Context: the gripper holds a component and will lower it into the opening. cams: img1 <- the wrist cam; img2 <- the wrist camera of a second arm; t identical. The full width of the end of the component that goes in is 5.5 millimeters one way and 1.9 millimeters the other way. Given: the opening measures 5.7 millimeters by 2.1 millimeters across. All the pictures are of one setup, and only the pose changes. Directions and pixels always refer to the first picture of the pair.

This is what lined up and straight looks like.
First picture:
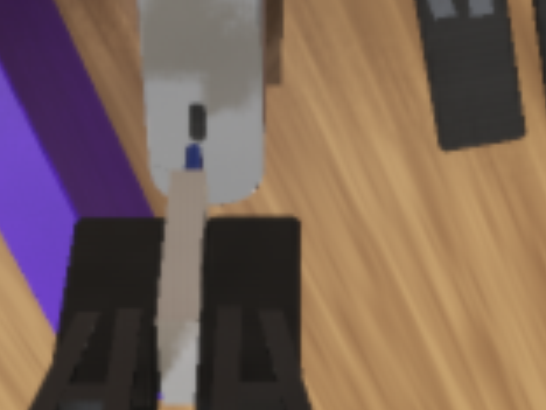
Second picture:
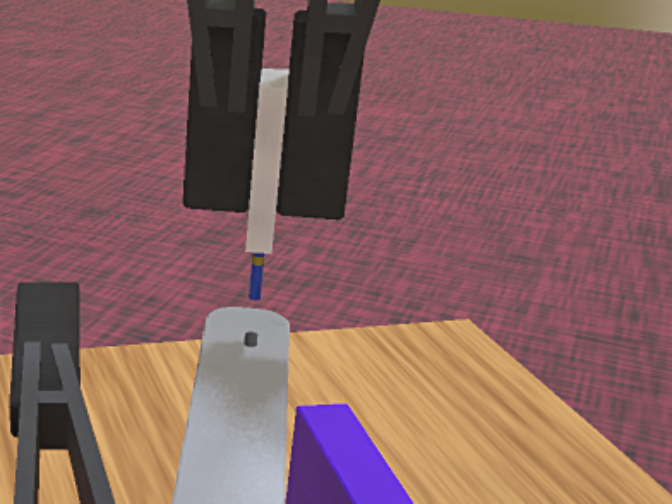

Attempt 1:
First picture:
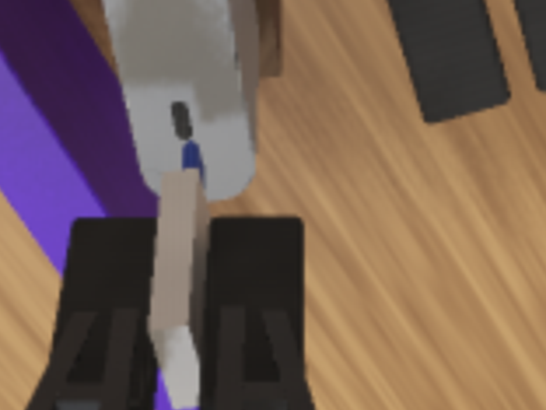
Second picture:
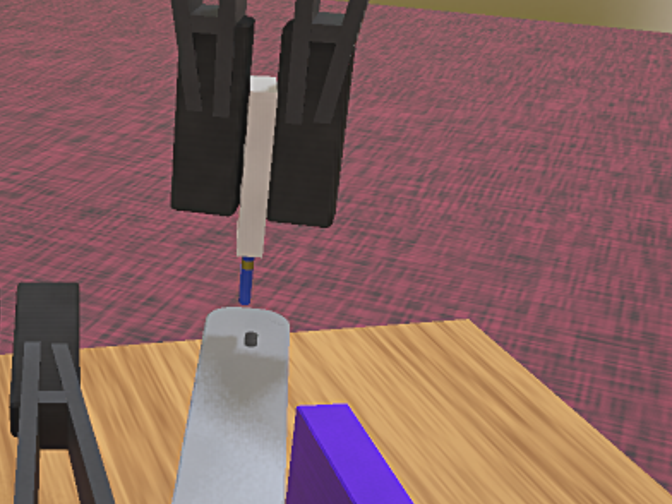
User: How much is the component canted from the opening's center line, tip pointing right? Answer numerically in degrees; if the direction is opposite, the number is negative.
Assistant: 0
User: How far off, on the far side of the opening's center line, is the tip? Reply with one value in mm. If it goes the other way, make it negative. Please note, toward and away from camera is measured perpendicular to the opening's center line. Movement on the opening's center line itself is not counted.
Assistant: 0.6
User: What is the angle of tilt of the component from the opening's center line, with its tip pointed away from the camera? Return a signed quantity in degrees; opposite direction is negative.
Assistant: -2
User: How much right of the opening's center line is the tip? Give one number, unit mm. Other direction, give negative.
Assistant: 1.8
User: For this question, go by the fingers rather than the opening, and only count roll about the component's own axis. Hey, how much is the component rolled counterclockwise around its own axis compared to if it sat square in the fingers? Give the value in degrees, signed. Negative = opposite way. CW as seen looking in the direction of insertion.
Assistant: 10
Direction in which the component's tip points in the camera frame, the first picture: [-0.01, -0.65, 0.76]

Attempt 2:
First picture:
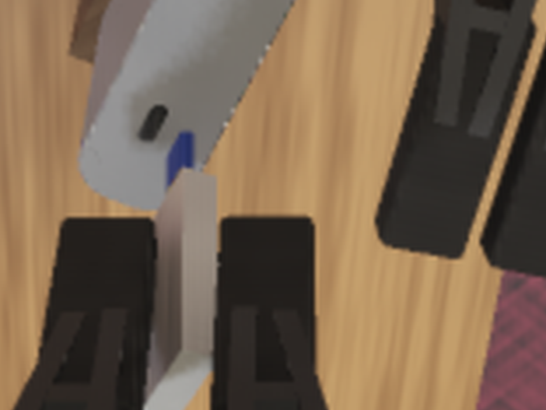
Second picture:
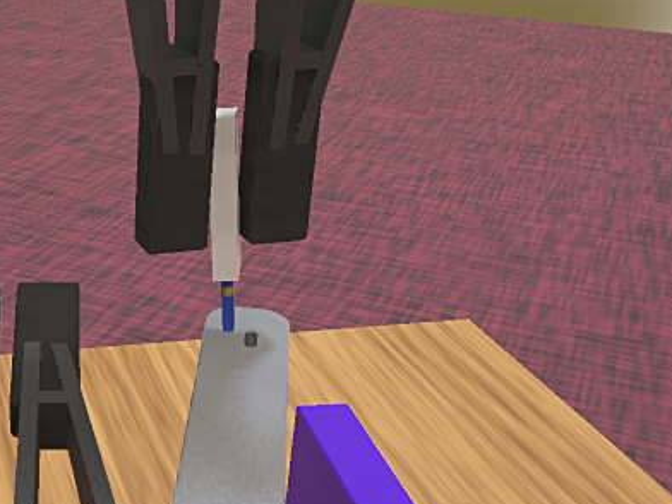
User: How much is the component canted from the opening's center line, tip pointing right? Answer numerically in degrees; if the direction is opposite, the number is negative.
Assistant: -3
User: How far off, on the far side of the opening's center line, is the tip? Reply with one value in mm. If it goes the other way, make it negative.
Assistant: 1.6
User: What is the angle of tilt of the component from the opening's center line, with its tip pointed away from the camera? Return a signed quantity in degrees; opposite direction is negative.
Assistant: -9
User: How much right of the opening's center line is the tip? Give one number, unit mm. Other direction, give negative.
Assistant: 3.5
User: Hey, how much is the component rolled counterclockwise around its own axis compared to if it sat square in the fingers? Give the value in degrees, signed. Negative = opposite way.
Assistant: -26
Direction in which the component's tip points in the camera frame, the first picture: [-0.04, -0.74, 0.67]

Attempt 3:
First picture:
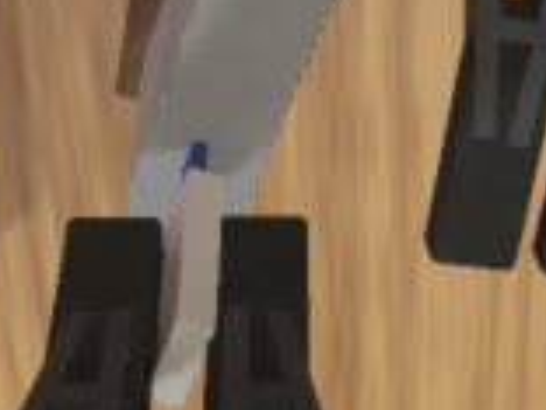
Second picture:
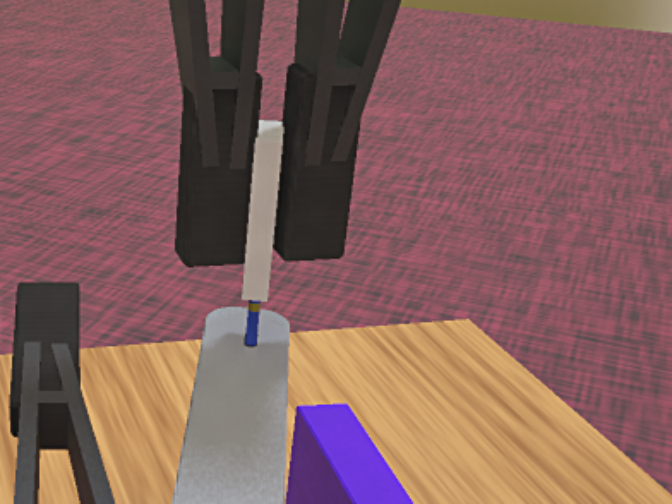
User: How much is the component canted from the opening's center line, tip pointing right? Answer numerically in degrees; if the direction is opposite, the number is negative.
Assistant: 0
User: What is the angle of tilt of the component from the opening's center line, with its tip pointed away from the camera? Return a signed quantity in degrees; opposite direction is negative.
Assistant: 0
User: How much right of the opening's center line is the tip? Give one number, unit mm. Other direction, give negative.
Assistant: 0.0
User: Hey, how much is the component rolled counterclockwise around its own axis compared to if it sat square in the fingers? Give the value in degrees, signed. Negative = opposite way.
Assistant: -20
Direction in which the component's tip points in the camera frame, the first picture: [0.00, -0.63, 0.78]

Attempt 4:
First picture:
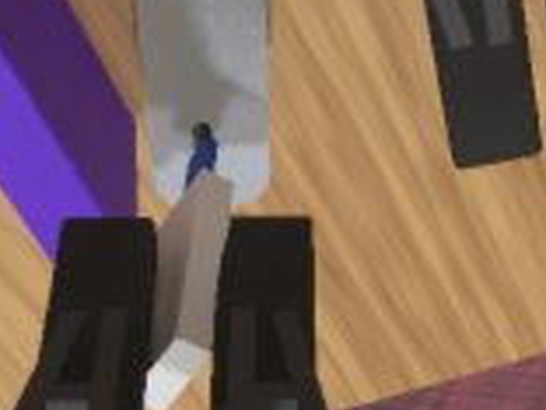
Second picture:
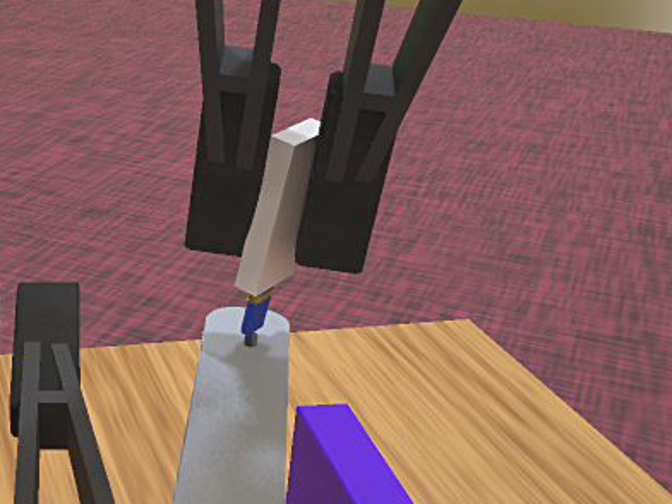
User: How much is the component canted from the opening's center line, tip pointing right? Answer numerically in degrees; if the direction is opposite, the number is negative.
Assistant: 8
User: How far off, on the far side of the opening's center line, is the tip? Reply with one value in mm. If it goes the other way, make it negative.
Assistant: -0.1
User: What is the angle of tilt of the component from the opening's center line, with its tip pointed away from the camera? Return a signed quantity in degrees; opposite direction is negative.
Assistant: 6
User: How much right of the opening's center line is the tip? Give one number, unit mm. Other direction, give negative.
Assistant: 0.0
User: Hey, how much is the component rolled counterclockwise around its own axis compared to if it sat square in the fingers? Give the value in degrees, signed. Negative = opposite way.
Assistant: -30
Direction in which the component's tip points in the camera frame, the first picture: [0.06, -0.69, 0.72]
